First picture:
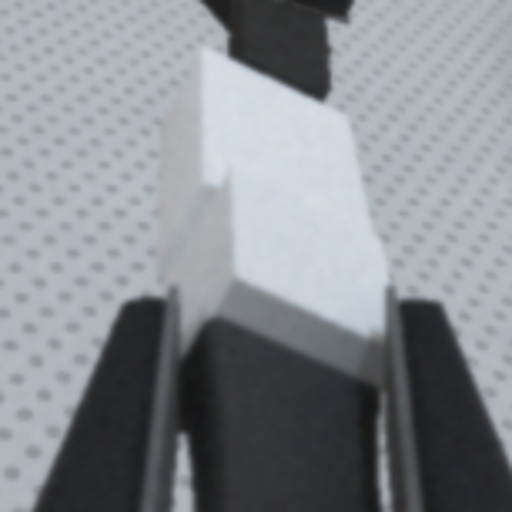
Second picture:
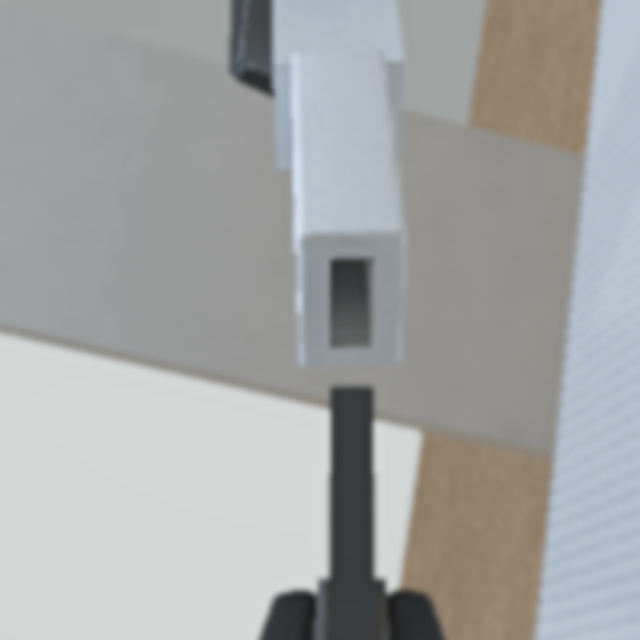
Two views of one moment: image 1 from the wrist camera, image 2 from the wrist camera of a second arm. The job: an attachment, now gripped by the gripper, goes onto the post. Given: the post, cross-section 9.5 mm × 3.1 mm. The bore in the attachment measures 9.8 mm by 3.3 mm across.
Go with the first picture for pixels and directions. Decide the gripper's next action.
Swing the attachment's rear end 3 degrees left, pivoting on its leading end. Move the attachment 2.1 mm right and 1.2 mm farther from the camera. Then slide it straight on.

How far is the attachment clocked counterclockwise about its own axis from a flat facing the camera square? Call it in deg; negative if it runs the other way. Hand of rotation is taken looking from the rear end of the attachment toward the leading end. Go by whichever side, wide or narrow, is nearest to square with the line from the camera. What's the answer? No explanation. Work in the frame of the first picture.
-33

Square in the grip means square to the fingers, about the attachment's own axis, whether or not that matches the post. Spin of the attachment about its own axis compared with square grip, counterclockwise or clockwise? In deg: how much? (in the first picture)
Clockwise, 28 degrees
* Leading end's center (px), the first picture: [255, 120]
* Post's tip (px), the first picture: [279, 83]
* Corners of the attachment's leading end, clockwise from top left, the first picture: [203, 45], [351, 116], [306, 193], [159, 123]
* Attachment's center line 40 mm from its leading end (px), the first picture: [280, 421]
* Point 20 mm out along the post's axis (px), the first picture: [279, 200]
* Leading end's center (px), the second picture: [351, 303]
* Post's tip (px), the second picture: [351, 421]
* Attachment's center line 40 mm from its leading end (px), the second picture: [331, 9]
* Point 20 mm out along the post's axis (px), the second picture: [351, 225]
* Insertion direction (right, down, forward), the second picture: [0.00, 0.59, -0.81]
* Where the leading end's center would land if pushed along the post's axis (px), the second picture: [351, 399]
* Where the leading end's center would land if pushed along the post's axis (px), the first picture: [256, 71]
